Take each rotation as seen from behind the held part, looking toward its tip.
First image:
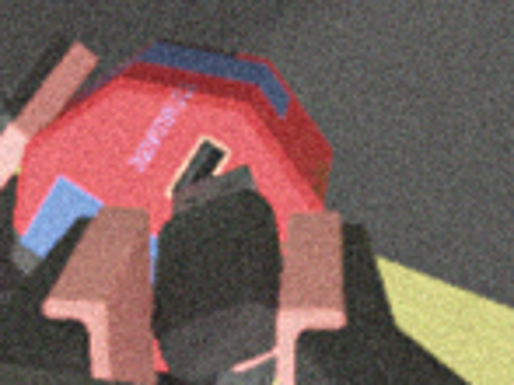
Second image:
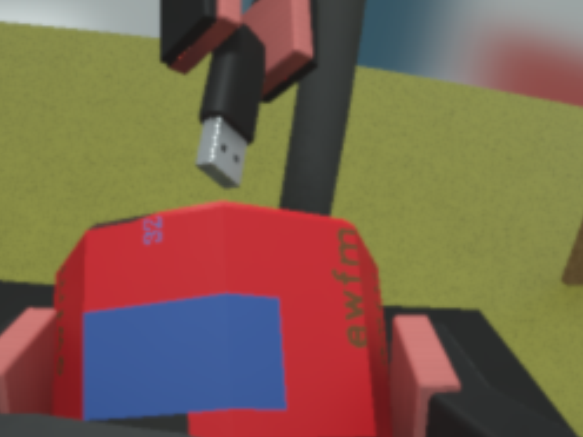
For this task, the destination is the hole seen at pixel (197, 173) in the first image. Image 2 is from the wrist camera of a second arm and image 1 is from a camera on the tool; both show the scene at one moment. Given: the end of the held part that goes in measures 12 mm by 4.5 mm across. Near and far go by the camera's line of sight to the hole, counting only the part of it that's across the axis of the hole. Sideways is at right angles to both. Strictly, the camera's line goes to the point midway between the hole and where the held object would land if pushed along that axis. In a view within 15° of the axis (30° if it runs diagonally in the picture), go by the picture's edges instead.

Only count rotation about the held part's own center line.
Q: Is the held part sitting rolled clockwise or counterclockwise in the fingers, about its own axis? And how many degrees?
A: Counterclockwise, 22.7 deg
